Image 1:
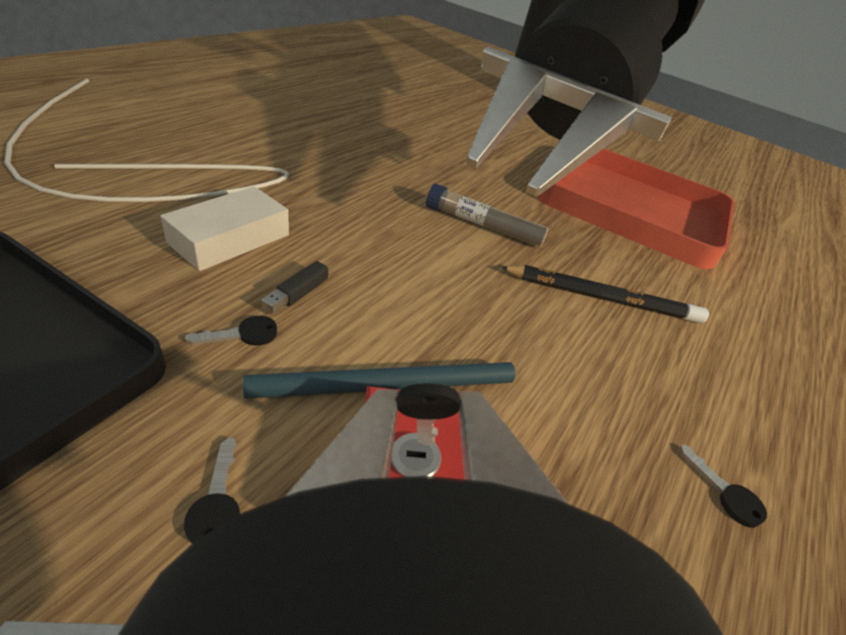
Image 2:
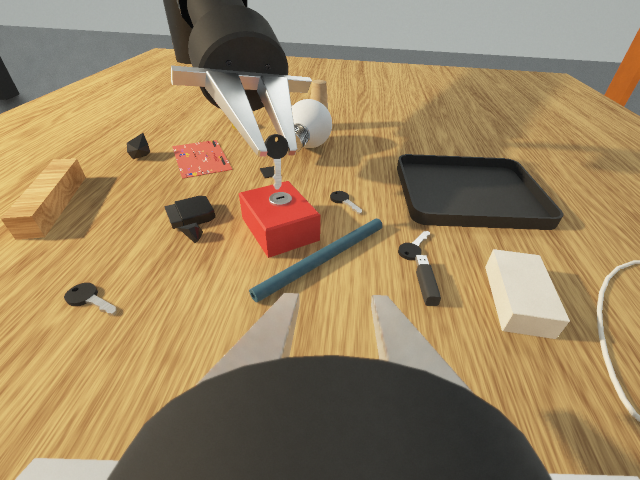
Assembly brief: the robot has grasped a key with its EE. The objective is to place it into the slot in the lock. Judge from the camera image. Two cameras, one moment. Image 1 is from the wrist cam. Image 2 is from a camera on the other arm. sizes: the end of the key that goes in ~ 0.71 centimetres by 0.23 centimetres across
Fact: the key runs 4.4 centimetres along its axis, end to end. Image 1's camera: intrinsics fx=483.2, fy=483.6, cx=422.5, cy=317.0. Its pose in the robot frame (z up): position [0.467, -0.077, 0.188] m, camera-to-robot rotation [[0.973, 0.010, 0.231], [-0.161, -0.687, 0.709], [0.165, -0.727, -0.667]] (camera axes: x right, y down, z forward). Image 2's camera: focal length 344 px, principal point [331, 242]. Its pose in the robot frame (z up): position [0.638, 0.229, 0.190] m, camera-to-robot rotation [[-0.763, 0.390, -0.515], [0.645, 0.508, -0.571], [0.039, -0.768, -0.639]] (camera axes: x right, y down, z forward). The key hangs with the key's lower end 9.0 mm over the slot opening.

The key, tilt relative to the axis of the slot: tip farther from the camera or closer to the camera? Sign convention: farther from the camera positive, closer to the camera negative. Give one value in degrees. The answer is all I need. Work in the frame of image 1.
15

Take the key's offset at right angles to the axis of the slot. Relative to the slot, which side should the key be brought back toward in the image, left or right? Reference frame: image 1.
Left

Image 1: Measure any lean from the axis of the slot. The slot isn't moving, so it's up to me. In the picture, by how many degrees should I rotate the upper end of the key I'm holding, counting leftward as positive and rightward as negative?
-6°

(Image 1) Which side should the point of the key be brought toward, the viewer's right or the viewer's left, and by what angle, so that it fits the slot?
The viewer's left, 6°
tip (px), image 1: [427, 442]
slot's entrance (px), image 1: [416, 454]
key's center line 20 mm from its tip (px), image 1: [427, 420]
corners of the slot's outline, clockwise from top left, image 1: [406, 450], [426, 452], [426, 458], [406, 456]
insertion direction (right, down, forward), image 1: [-0.17, 0.73, 0.67]
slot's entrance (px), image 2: [280, 197]
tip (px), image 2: [276, 189]
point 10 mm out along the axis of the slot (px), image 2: [279, 187]
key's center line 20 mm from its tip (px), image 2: [276, 164]
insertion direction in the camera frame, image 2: [-0.04, 0.77, 0.64]
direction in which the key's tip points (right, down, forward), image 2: [-0.06, 0.92, 0.40]
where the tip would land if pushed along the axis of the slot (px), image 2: [277, 198]
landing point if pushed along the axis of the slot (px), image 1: [423, 455]

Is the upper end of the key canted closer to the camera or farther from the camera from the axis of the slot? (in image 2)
farther
